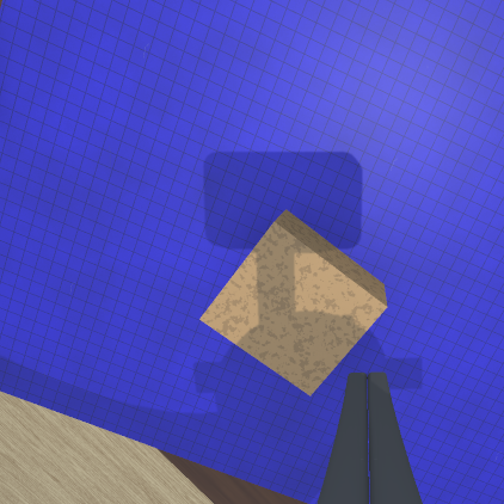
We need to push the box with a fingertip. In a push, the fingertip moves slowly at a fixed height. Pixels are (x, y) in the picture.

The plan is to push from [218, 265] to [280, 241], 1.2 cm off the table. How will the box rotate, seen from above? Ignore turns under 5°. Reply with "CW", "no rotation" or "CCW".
CW
